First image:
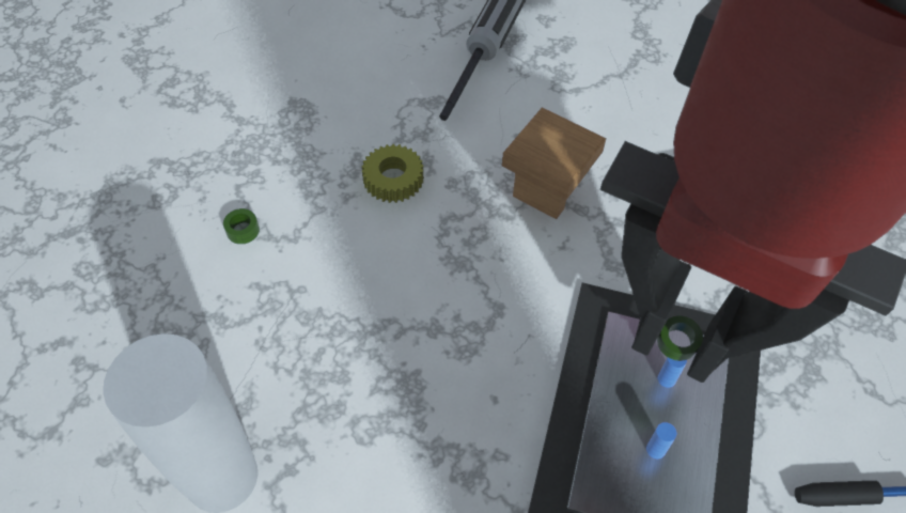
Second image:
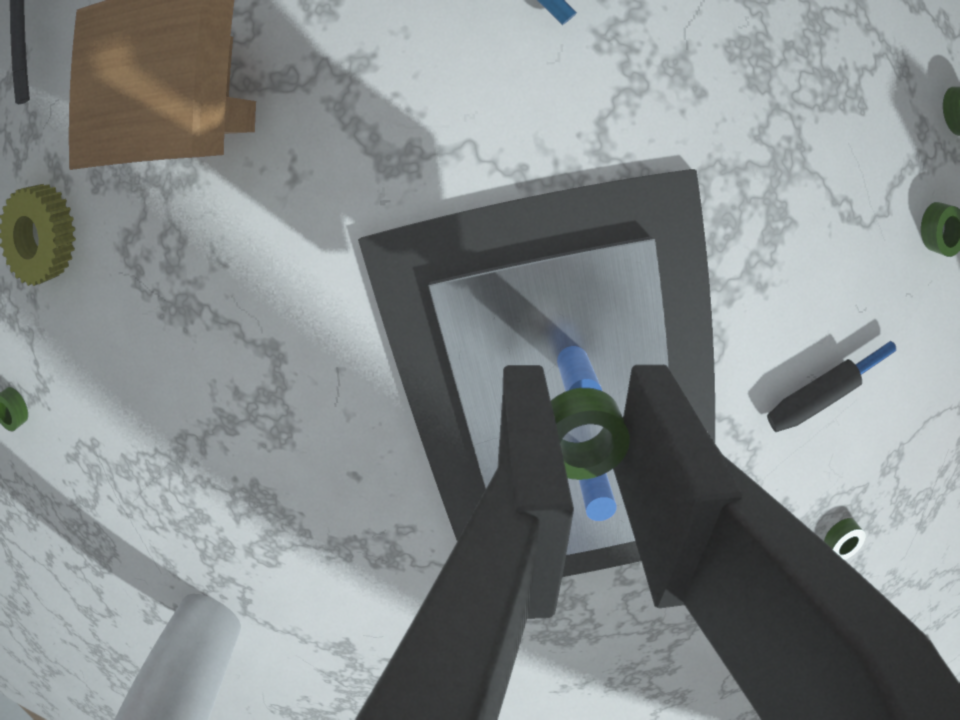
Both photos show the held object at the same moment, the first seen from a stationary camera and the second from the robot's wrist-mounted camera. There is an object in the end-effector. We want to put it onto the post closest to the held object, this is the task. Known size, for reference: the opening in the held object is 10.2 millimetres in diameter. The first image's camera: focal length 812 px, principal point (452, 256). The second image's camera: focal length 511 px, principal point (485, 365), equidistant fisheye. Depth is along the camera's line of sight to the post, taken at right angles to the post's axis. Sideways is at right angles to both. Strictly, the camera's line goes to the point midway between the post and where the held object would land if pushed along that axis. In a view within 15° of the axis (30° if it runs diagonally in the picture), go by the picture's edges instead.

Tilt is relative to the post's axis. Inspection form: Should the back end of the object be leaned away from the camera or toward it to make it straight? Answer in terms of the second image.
The back end should be leaned 6° toward the camera.
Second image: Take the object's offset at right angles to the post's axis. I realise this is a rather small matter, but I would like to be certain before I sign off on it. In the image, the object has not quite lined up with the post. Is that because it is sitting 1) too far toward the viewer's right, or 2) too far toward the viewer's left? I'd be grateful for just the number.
2
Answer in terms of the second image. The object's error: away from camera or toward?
Toward the camera.
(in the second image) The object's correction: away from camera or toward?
Away from the camera.
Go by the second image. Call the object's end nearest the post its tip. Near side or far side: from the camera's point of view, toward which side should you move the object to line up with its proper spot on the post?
Far side
